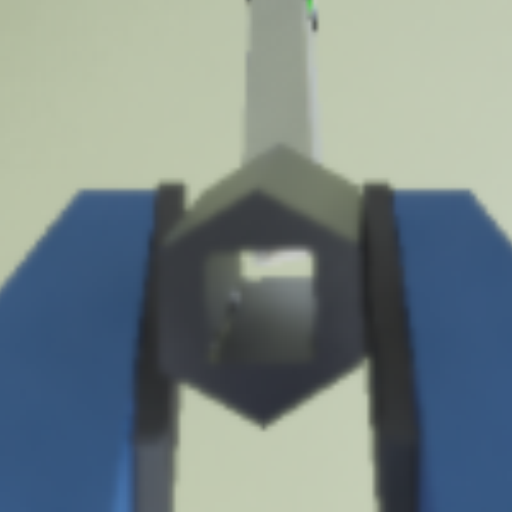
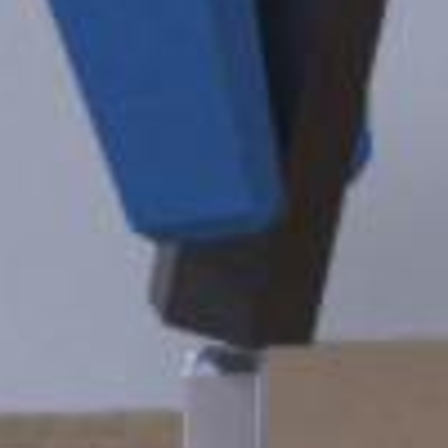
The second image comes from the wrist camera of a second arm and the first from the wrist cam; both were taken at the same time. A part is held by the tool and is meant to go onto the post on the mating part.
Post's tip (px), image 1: [284, 229]
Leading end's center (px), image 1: [282, 234]
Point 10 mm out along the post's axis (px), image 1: [285, 273]
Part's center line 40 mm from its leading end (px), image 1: [260, 304]
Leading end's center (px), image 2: [228, 324]
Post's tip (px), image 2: [224, 349]
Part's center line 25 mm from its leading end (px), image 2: [290, 26]
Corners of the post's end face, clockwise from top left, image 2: [198, 343], [260, 343], [251, 356], [188, 356]
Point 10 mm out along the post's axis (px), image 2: [221, 229]
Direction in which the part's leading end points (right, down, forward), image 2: [-0.21, 0.94, 0.27]
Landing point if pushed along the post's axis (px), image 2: [229, 349]
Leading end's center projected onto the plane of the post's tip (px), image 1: [282, 225]

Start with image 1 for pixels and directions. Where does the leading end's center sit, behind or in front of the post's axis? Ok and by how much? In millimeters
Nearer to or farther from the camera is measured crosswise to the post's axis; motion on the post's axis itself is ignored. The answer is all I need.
In front, 0.3 mm

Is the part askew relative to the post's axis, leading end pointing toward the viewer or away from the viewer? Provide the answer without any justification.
Away

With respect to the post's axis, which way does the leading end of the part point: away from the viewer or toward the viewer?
Away

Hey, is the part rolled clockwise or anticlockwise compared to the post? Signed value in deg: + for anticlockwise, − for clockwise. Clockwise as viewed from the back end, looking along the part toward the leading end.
-10

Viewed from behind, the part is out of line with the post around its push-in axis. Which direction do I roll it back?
Counterclockwise

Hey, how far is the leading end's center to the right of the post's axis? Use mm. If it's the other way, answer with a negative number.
-0.1

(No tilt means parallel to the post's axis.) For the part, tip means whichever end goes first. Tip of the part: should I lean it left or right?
Left.

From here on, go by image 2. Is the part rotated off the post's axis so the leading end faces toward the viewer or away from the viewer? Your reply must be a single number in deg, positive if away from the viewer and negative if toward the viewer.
+3

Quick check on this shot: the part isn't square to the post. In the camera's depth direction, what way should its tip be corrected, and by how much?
Toward the camera, 3°
